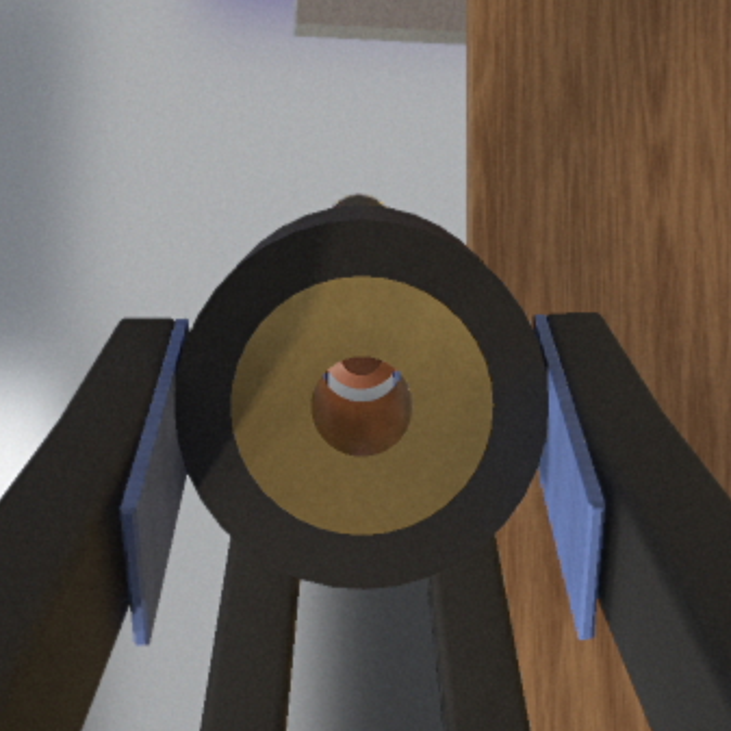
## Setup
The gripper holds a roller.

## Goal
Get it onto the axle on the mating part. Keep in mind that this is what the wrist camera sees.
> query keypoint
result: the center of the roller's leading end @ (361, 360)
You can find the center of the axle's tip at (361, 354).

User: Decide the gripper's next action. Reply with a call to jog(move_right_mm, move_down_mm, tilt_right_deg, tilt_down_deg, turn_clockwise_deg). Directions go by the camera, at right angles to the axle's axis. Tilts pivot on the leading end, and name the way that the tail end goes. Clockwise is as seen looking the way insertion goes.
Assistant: jog(0.0, 0.0, 0, 1, 0)
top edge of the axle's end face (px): (361, 333)
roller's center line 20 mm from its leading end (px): (361, 402)
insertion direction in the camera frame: [-0.01, -0.10, 1.00]
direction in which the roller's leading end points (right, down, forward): [-0.01, -0.08, 1.00]
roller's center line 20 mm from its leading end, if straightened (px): (362, 407)
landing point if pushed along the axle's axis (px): (361, 354)
